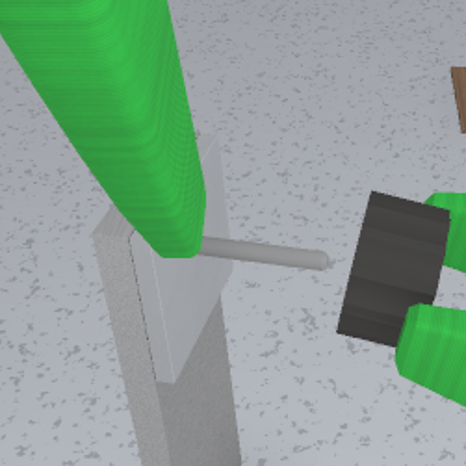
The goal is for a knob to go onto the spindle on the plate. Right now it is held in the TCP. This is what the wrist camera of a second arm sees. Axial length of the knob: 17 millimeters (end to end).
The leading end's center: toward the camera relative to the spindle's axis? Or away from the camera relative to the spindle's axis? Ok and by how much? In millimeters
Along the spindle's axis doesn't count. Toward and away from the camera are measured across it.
Hard to tell from this view: probably between 89.0 mm toward and 77.0 mm toward. A closer look or another angle would help.
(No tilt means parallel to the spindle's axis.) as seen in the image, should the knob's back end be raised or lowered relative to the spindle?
it should be raised.
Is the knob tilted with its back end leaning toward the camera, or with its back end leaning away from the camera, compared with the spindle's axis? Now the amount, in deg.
11 degrees away
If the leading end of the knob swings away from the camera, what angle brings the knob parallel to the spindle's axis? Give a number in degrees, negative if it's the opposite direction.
11
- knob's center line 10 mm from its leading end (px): (399,273)
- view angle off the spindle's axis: 78 degrees
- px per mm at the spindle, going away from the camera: 0.7
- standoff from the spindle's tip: 22.3 mm
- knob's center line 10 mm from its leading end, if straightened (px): (400,267)
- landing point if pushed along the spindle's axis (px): (252,248)
